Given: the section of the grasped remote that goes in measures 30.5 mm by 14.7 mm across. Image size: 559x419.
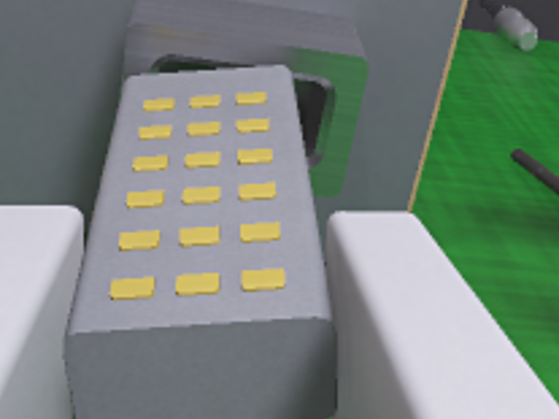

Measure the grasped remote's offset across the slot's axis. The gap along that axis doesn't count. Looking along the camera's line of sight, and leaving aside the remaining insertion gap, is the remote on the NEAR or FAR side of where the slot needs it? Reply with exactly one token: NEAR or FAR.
NEAR

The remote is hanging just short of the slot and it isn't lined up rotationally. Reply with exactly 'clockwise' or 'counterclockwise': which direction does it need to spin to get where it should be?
clockwise

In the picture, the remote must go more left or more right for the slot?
More right

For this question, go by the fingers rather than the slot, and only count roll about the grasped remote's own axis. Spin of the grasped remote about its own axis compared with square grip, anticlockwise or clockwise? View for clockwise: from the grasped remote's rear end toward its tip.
anticlockwise

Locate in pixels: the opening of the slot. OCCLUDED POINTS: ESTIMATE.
(238, 114)

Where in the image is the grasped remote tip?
(210, 108)

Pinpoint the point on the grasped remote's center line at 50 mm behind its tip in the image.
(206, 235)

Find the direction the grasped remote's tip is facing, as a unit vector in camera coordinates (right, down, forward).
[-0.02, -0.51, 0.86]

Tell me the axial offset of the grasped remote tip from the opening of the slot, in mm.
2.0 mm

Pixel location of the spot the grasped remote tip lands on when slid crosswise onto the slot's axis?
(238, 118)

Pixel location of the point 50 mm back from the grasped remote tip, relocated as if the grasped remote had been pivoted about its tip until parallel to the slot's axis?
(208, 237)

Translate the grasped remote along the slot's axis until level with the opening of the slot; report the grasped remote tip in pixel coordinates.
(210, 104)
